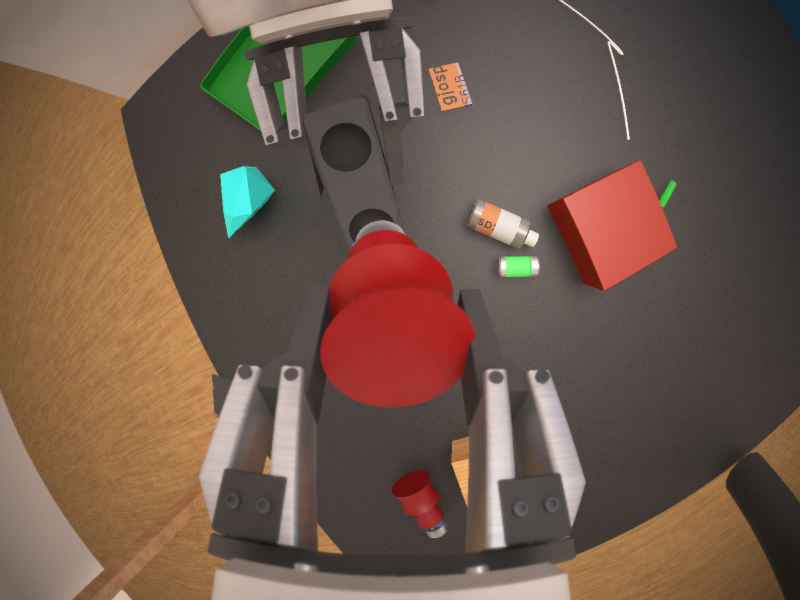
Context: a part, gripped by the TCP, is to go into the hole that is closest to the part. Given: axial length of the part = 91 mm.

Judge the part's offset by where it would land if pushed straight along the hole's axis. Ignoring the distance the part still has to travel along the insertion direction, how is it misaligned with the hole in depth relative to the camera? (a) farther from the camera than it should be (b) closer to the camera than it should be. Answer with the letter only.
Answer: b
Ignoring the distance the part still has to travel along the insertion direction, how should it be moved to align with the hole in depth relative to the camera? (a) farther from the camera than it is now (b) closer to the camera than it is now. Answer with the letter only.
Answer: a
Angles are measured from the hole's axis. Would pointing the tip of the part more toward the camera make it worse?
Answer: No
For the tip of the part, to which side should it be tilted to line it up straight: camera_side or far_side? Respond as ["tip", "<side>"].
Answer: ["tip", "camera_side"]
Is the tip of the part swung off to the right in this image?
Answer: No.
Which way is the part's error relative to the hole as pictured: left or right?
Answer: Right
